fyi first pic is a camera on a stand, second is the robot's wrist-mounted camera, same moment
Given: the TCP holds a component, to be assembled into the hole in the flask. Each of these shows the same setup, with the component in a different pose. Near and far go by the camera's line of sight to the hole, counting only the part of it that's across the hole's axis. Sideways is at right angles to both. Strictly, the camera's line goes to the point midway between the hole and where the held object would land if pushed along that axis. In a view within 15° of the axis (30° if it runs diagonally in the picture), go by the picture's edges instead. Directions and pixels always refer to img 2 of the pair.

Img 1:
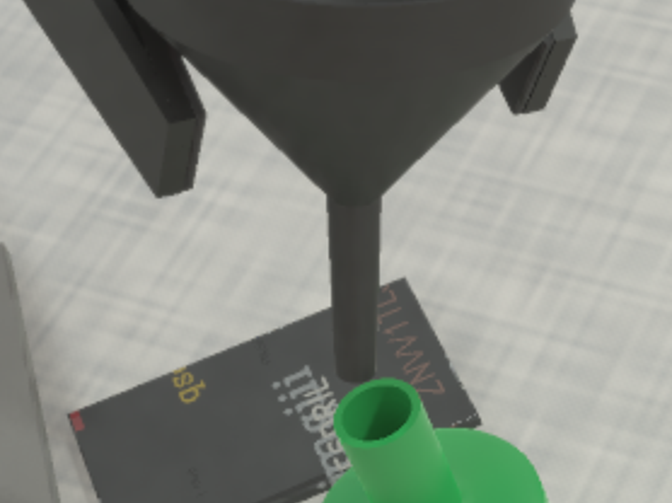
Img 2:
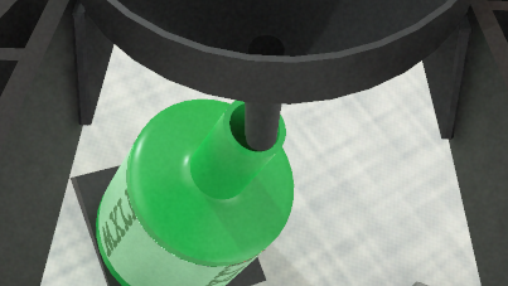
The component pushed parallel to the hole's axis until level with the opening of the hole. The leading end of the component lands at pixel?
[252, 147]

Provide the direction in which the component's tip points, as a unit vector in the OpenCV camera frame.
[-0.04, 0.57, 0.82]

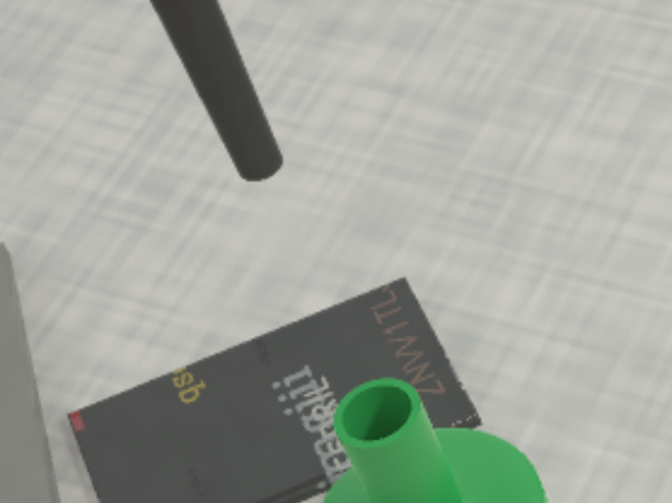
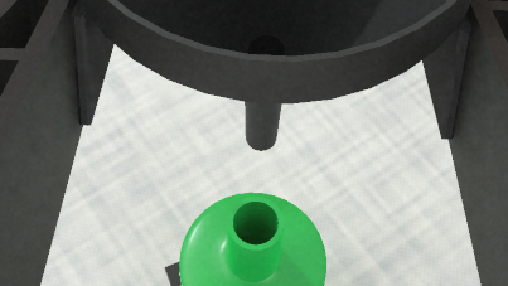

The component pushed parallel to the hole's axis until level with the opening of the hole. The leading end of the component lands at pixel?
[255, 229]

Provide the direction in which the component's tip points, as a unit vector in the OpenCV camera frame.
[-0.04, 0.57, 0.82]

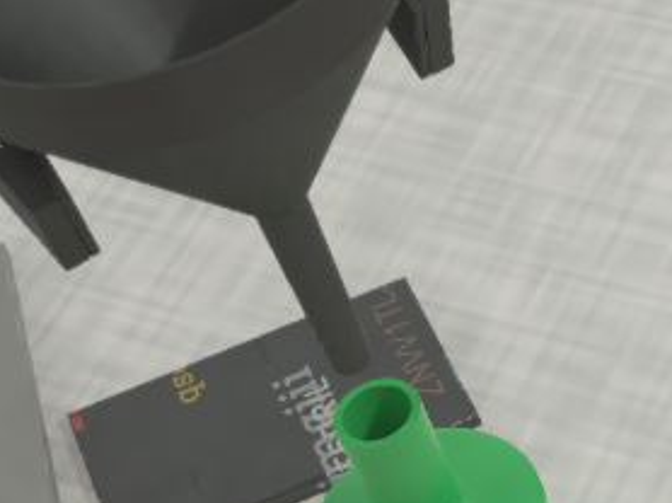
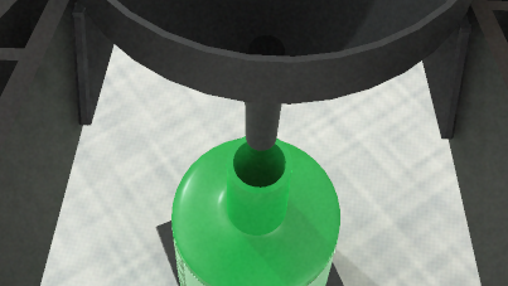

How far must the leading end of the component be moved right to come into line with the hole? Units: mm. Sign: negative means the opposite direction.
0

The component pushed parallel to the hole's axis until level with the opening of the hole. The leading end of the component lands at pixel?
[259, 162]

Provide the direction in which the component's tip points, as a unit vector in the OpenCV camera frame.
[-0.04, 0.57, 0.82]

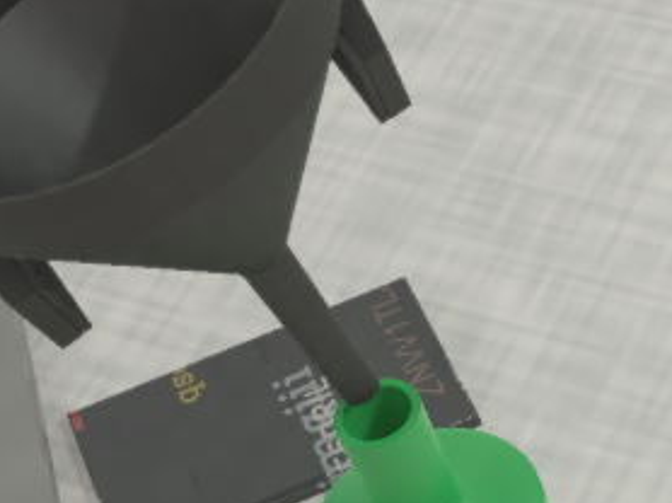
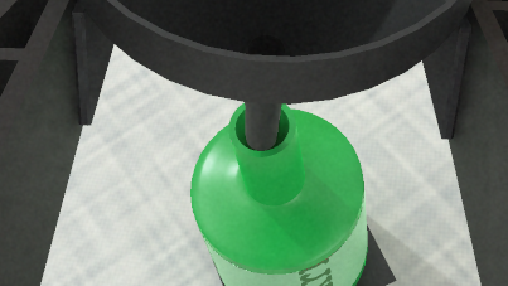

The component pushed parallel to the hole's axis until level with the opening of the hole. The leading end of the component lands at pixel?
[262, 142]

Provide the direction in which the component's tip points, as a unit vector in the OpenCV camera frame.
[-0.04, 0.57, 0.82]

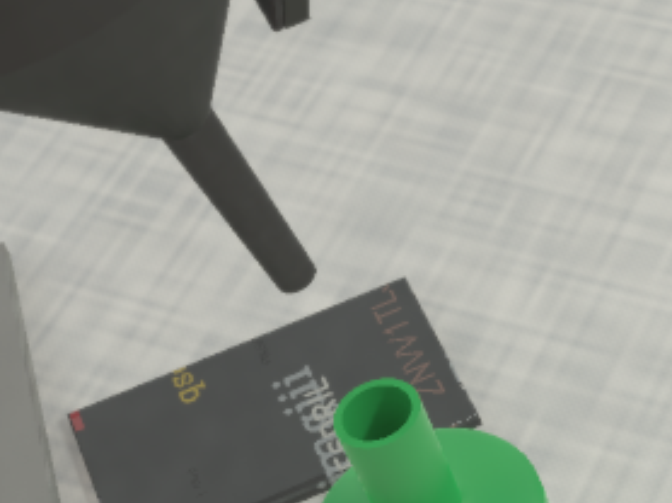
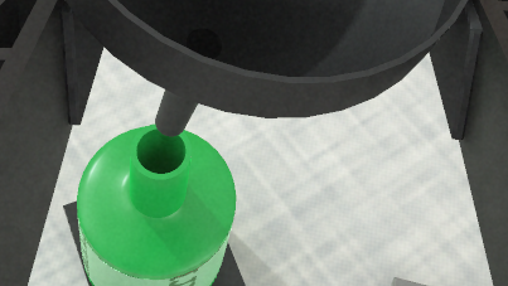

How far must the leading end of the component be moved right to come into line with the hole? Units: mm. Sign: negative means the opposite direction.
-1

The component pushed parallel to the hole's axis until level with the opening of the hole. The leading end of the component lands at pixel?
[165, 174]

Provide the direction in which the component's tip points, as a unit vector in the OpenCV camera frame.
[-0.26, 0.52, 0.81]
